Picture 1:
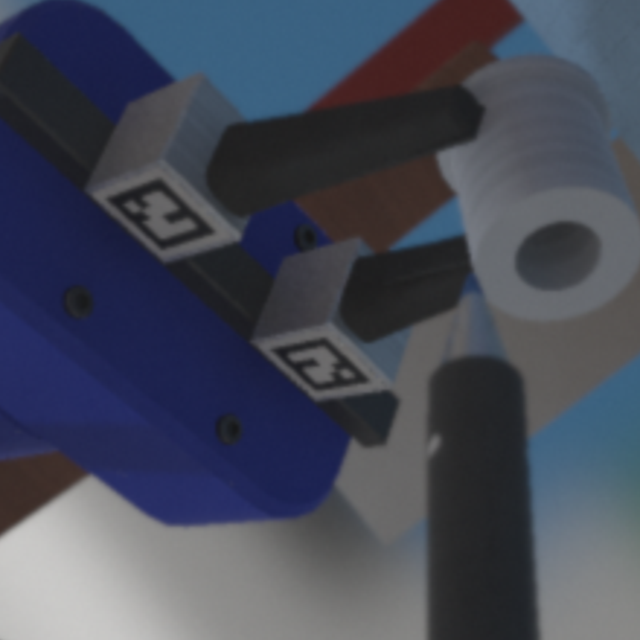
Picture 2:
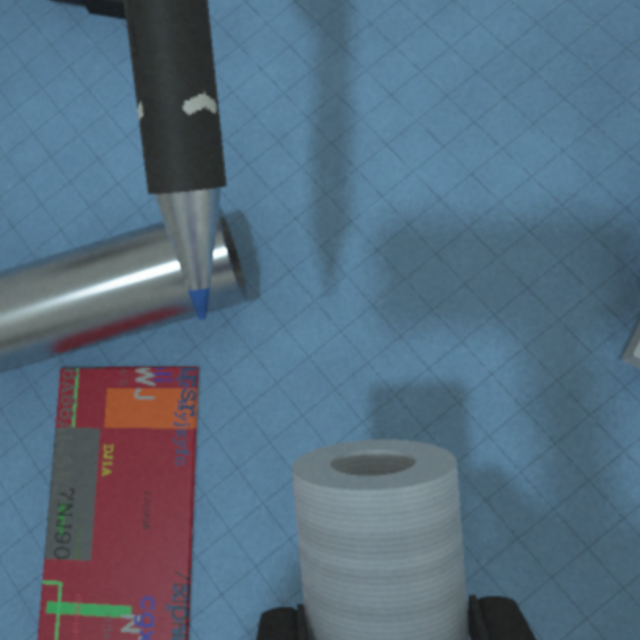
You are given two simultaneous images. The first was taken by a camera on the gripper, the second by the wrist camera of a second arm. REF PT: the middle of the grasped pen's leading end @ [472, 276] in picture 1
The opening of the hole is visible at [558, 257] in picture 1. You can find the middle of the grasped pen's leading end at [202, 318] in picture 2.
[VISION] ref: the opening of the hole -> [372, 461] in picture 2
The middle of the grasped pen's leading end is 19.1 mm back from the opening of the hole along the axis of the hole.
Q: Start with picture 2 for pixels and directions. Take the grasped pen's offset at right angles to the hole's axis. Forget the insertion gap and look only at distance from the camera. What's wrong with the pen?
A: Too close to the camera.
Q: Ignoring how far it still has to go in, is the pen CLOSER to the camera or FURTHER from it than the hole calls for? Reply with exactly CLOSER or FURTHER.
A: CLOSER
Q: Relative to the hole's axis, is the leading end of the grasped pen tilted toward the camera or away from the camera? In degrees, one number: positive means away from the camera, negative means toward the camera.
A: 8
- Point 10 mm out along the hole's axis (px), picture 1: [574, 312]
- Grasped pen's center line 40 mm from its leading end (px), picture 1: [482, 626]
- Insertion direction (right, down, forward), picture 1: [0.00, -0.70, 0.72]
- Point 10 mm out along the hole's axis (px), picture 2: [365, 379]
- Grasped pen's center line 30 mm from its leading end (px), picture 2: [171, 45]
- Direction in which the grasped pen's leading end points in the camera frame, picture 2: [0.10, 0.97, 0.21]
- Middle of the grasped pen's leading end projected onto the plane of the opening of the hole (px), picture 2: [218, 480]
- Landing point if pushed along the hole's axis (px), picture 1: [449, 168]
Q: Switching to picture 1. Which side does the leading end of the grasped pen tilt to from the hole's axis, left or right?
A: Right
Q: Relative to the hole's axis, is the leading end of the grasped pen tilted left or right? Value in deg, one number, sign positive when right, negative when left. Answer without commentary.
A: 7
